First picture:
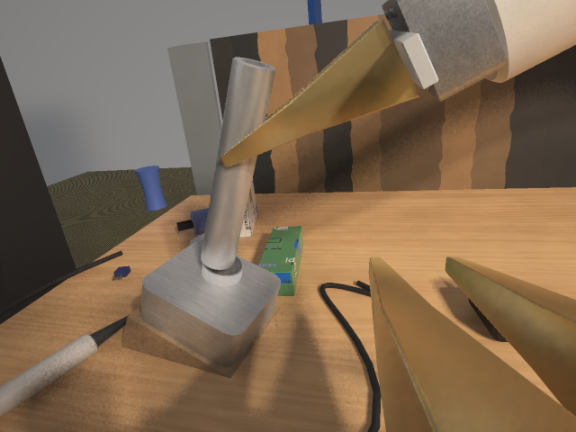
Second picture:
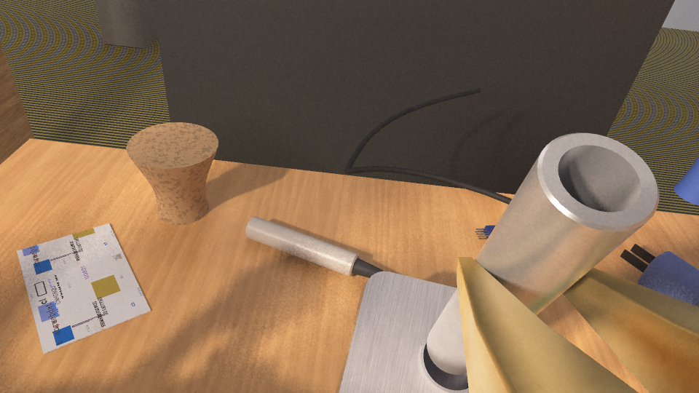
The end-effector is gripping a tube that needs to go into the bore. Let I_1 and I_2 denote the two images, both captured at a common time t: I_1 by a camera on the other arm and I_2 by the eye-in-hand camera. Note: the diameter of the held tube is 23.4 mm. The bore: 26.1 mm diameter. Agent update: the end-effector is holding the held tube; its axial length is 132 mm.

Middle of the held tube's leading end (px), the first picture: [217, 259]
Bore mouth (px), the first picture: [223, 263]
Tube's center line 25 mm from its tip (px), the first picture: [223, 229]
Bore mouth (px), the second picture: [453, 358]
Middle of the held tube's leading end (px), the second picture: [453, 346]
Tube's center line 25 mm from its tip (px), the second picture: [467, 330]
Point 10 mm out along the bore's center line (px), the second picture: [458, 352]
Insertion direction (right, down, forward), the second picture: [-0.01, 0.51, 0.86]
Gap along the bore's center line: 2 mm
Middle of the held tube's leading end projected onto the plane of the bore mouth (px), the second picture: [453, 347]
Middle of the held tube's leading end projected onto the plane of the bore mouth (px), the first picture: [217, 260]

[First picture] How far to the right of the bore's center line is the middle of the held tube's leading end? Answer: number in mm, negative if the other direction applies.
-4

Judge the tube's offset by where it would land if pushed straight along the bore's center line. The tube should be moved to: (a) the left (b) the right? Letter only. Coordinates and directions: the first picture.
b

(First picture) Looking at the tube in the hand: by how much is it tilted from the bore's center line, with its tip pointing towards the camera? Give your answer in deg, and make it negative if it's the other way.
0.7

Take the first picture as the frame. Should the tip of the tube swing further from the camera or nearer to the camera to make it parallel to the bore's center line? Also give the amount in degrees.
0.7° further

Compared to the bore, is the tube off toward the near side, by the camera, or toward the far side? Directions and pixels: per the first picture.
Toward the far side, 1 mm.

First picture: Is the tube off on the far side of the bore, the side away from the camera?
Yes

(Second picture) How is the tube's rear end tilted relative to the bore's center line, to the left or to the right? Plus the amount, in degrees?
0.7° right
